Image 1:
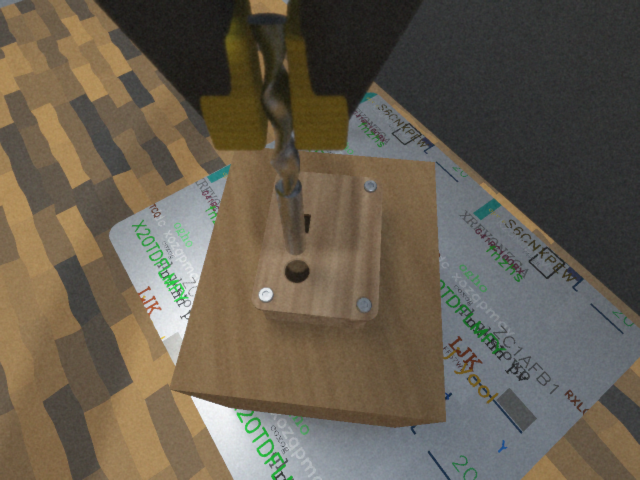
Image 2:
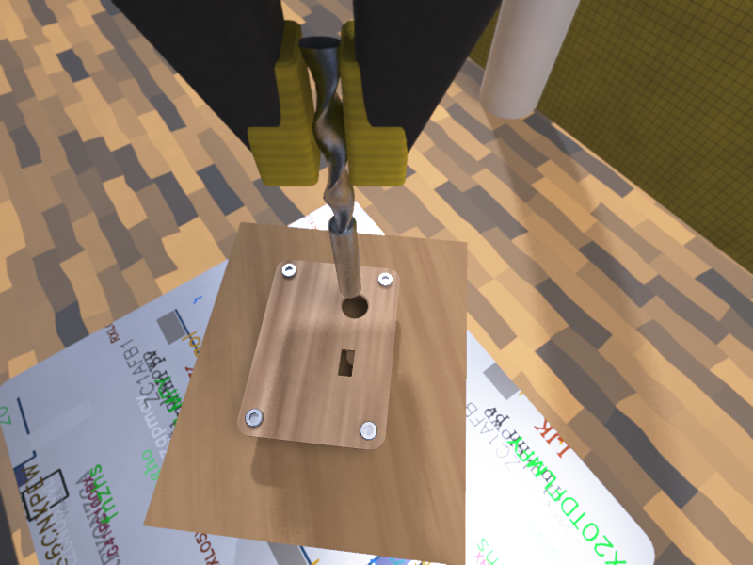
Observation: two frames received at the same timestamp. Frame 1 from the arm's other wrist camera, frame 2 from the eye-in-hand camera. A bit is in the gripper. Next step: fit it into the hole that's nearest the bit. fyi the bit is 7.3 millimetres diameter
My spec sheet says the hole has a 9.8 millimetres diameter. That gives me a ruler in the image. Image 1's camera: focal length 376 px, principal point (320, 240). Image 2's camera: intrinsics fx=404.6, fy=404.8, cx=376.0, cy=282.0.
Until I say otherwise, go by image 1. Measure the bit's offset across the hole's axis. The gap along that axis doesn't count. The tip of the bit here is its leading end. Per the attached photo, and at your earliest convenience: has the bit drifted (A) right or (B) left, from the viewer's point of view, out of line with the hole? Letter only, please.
A

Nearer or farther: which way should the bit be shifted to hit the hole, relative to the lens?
Nearer

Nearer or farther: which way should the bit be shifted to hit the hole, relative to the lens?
Nearer
